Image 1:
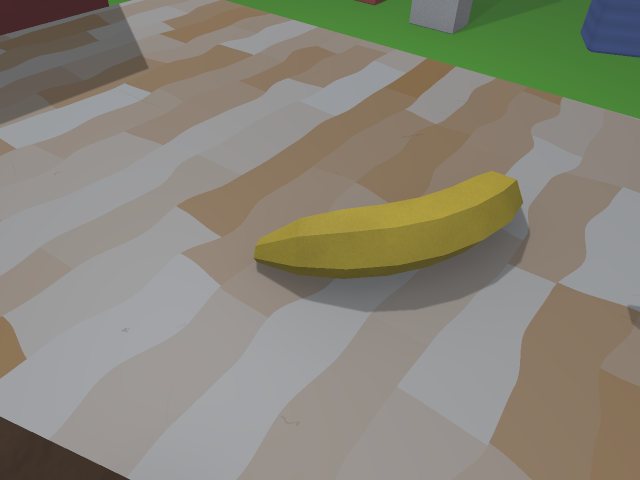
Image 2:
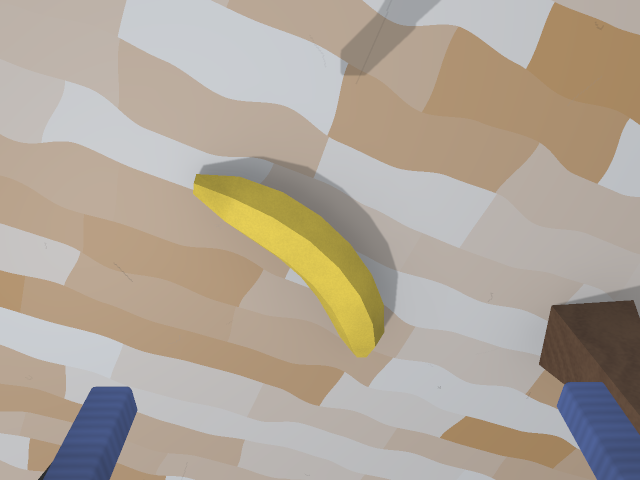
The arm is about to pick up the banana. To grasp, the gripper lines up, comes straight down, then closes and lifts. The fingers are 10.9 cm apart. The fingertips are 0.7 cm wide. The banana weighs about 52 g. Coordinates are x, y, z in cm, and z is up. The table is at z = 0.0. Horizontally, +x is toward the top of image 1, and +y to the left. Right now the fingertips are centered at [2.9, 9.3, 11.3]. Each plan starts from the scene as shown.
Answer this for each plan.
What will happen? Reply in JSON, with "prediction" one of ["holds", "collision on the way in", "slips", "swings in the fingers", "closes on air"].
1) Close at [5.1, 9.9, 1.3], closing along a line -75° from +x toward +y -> {"prediction": "collision on the way in"}
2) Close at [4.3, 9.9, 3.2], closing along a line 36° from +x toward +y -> {"prediction": "closes on air"}
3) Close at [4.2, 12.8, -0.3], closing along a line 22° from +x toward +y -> {"prediction": "collision on the way in"}
